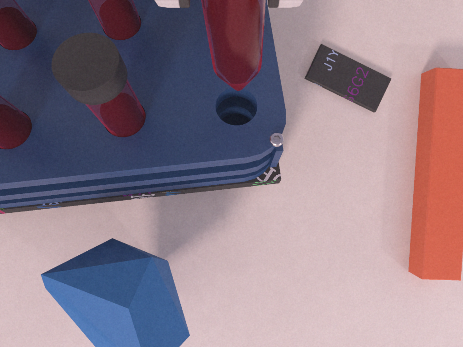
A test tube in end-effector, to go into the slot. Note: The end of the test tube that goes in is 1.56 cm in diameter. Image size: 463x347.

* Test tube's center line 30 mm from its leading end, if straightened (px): (241, 27)
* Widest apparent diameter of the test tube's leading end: 11 px
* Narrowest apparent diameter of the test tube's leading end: 10 px
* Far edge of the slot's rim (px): (237, 87)
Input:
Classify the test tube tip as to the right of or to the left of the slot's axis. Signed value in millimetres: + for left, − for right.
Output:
0
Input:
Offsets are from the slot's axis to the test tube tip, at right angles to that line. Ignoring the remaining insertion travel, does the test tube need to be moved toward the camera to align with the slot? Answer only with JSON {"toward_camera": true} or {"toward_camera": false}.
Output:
{"toward_camera": true}
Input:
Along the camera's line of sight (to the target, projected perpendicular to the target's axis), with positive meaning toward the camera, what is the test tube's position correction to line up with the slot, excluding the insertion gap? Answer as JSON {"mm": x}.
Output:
{"mm": 2}
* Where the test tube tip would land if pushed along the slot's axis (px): (237, 101)
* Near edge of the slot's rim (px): (235, 125)
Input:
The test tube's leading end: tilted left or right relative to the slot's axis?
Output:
Right
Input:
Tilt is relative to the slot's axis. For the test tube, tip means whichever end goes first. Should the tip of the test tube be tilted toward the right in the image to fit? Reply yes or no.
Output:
no
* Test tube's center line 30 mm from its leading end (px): (235, 26)
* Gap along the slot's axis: 11 mm
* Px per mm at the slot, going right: 2.6
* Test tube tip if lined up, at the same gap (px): (237, 90)
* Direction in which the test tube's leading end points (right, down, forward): [0.05, 0.28, 0.96]
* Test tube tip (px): (238, 85)
